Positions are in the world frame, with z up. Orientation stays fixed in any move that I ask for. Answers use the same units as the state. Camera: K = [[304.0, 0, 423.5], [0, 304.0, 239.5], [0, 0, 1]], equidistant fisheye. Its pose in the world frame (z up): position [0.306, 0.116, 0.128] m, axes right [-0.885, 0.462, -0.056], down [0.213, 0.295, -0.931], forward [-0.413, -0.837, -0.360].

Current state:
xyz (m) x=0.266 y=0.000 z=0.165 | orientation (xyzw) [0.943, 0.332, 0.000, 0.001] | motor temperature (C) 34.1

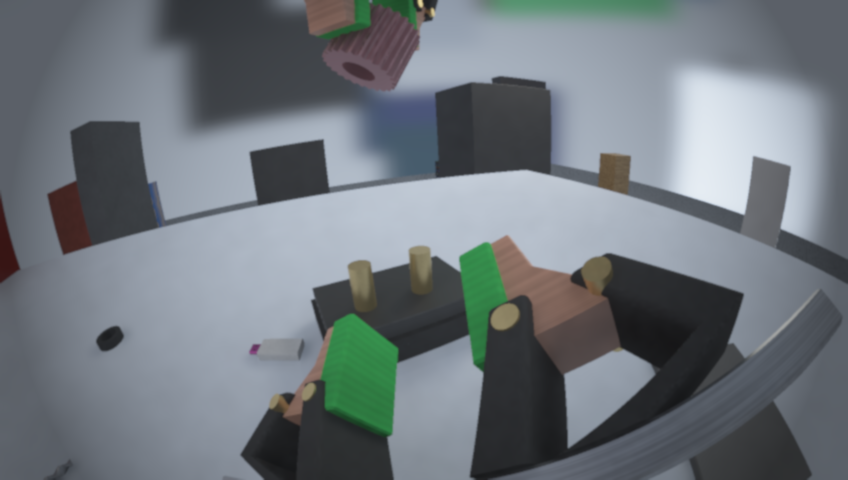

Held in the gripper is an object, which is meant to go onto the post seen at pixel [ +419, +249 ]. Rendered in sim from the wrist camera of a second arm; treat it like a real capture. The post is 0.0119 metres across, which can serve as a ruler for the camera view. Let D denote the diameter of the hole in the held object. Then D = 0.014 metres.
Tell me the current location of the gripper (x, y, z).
x=0.266 y=0.000 z=0.165
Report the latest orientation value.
[0.943, 0.332, 0.000, 0.001]
